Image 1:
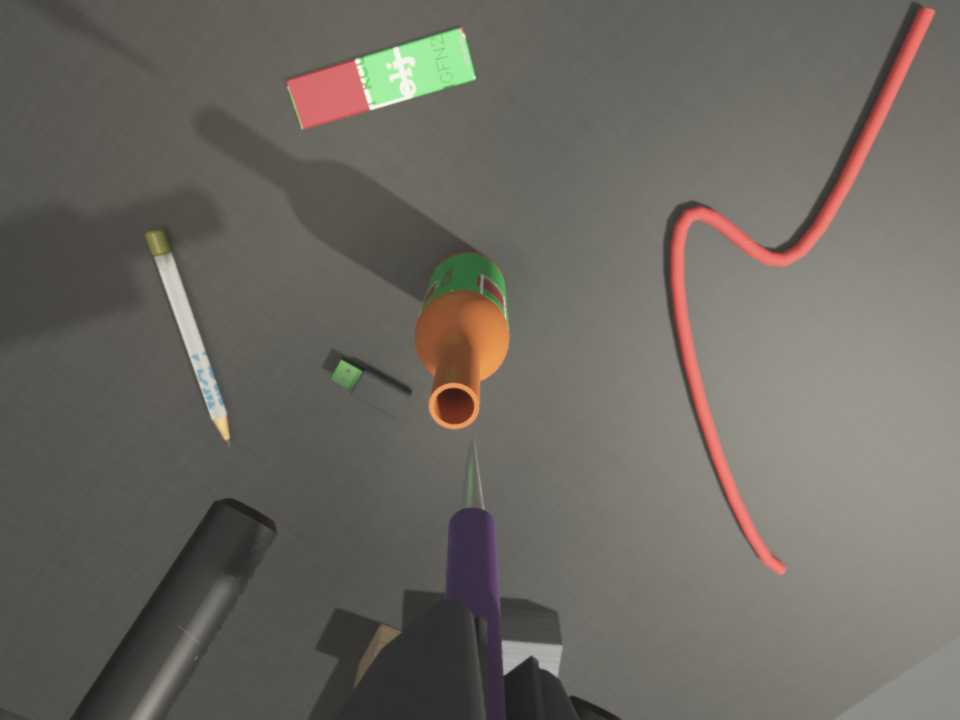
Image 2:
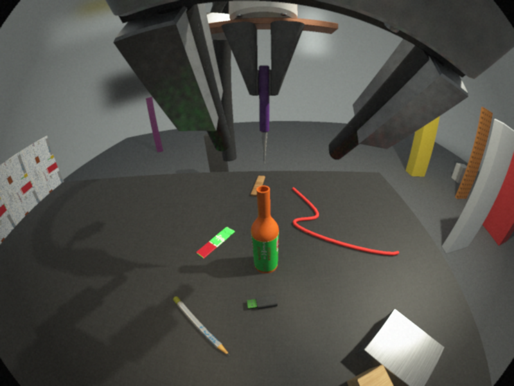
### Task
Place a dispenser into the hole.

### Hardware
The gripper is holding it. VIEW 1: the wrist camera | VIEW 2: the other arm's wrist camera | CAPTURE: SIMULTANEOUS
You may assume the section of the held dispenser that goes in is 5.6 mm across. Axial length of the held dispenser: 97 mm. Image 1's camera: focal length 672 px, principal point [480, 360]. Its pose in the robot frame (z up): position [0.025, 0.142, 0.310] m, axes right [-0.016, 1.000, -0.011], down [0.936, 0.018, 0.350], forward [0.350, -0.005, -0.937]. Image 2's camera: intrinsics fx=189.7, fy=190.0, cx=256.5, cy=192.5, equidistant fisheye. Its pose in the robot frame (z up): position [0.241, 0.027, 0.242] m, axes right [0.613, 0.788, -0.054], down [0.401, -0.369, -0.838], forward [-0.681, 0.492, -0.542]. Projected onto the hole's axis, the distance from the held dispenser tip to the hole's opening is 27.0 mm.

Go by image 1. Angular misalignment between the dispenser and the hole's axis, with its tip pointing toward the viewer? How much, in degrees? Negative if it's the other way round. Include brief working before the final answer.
If it were straight, the dispenser would be seen about 27° from end-on
It's seen about 29° from end-on
Its back end leans 29 - 27 = 2° away from the viewer, so its tip points toward the viewer
Answer: +2
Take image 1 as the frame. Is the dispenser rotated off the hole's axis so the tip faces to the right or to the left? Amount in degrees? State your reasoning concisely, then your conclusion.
Tip at [472, 439]
50 mm back along its center line: [472, 578]
If it were straight, that would be at [465, 569]
The difference has a component of 7.0 px to the right
At about 5.63 px/mm, that's 7.0 / 5.63 = 1.2 mm
Its back end leans asin(1.2 / 50) = 1° that way, so its tip points to the left
Answer: Left, 1°
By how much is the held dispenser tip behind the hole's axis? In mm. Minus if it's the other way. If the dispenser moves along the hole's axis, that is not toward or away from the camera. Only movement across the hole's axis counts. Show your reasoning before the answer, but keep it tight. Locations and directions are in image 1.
Image 1: tip at [472, 439], hole at [454, 406]
Image 2: tip at [264, 163], hole at [263, 189]
Let g be the gap along the axis, d the offset away from image 1's camera, and s the offset to the right in image 1
s ≈ 5.5 mm
In image 1 it looks 7.7 mm out along the axis: 0.42 g + 0.91 d - 0.03 s = 7.7
In image 2 it looks 26.2 mm out along the axis: 0.85 g - 0.43 d + 0.3 s = 26.2
Solving: g = 27.0 mm, d = -3.8 mm
Answer: -3.8
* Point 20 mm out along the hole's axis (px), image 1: [450, 438]
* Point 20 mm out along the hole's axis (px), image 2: [262, 172]
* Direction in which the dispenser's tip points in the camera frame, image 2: [0.01, 0.83, 0.56]
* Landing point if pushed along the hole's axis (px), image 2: [265, 186]
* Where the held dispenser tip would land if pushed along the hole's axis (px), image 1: [474, 395]
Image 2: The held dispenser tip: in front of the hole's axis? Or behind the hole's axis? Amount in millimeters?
Behind, 6.2 mm
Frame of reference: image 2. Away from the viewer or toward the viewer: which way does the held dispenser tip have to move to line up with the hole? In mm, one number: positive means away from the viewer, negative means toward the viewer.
-6.2
